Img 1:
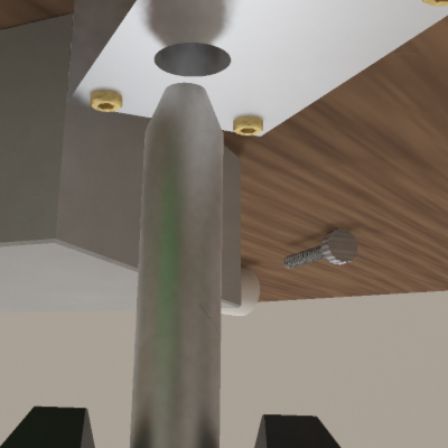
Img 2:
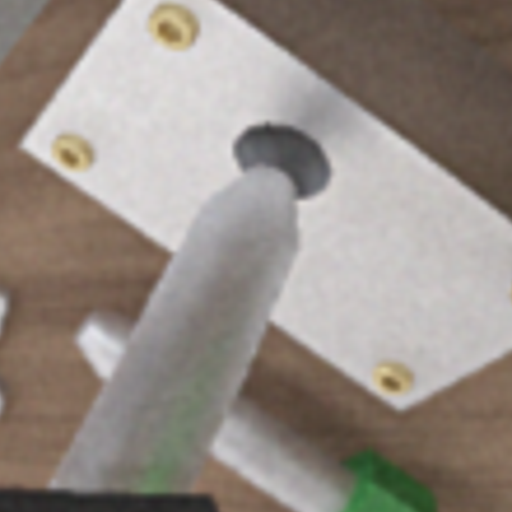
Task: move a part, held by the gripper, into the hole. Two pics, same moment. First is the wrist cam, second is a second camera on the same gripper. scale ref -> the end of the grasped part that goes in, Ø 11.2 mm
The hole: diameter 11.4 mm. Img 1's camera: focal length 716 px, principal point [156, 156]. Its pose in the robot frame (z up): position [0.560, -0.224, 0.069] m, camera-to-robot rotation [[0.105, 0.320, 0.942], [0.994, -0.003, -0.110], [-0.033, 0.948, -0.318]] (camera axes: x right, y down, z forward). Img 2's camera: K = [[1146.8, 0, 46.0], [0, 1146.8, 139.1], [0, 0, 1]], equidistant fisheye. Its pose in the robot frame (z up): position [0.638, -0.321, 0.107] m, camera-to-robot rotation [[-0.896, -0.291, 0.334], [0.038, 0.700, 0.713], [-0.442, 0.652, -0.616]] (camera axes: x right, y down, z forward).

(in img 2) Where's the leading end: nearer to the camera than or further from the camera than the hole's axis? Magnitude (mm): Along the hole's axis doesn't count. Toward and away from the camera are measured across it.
0.9 mm nearer

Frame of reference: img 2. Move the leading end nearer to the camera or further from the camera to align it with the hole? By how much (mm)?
0.9 mm further
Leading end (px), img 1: [185, 91]
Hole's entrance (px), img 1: [192, 60]
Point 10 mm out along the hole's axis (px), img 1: [191, 123]
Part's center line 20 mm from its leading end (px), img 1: [181, 225]
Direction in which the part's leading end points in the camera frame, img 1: [0.04, -0.95, 0.32]
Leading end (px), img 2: [268, 187]
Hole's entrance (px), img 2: [281, 162]
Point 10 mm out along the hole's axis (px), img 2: [251, 227]
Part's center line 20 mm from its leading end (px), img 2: [200, 330]
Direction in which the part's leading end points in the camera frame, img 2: [0.44, -0.65, 0.62]
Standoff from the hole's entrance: 4.9 mm
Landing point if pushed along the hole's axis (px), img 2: [283, 156]
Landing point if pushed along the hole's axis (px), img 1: [186, 60]
